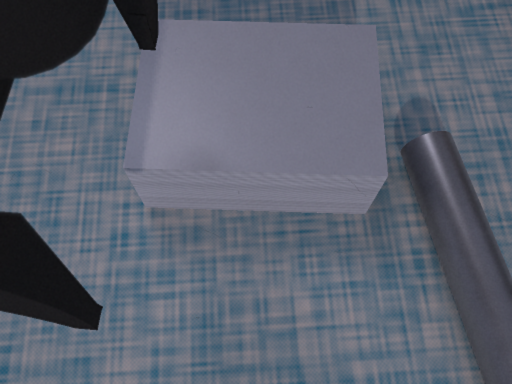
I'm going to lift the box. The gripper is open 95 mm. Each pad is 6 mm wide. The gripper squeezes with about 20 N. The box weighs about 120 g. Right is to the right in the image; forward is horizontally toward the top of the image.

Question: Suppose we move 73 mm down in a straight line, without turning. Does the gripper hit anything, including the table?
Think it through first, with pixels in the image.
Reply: Path of the gripper's tip: (123, 163) to (162, 232)
Height above the table: 97 mm to 24 mm
After 49 mm, a finger hits the box at (175, 118).
Answer: Yes
